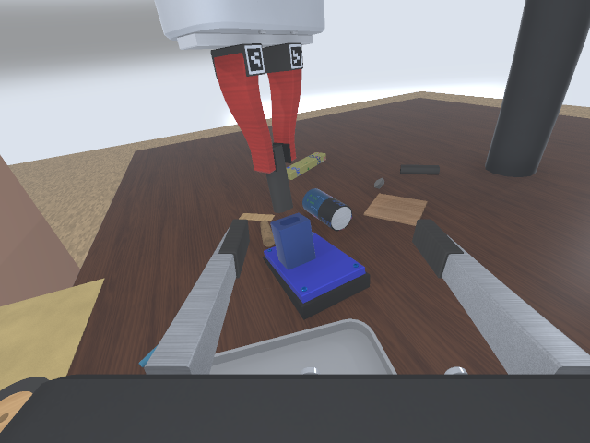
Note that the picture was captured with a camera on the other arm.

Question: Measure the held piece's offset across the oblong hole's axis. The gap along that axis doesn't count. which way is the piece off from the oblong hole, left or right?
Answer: left
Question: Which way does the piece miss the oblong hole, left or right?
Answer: left
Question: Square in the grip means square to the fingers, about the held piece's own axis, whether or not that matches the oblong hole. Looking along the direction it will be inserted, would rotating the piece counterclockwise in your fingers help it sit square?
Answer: Yes
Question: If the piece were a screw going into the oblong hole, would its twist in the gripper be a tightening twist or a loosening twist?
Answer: It would be a tightening twist of 15 degrees.
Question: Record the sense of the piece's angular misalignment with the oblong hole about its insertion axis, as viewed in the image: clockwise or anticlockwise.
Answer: anticlockwise
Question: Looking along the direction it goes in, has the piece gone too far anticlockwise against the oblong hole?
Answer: Yes
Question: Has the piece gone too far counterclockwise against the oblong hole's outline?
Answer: Yes
